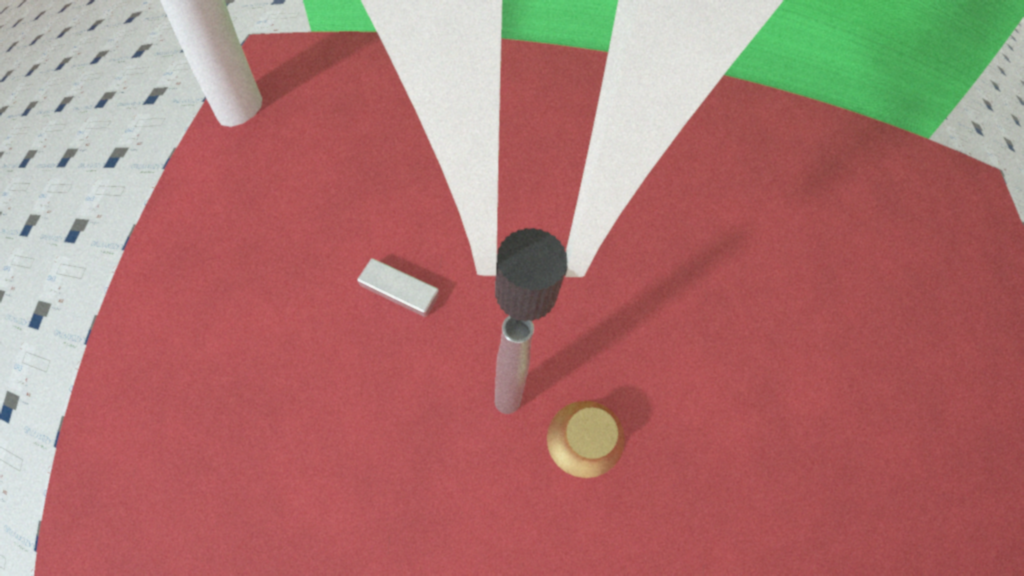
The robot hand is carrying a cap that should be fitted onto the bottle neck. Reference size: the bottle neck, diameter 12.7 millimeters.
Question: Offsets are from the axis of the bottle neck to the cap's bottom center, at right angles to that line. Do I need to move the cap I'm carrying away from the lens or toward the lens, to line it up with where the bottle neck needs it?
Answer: I need to move it away from the lens.
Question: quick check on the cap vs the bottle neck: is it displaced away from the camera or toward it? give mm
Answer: toward the camera, 5.3 mm
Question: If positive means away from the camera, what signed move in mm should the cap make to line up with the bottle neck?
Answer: +5.3 mm
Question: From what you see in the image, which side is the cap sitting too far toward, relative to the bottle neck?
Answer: The right
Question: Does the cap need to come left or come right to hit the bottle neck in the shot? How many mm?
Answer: Left, 1.0 mm
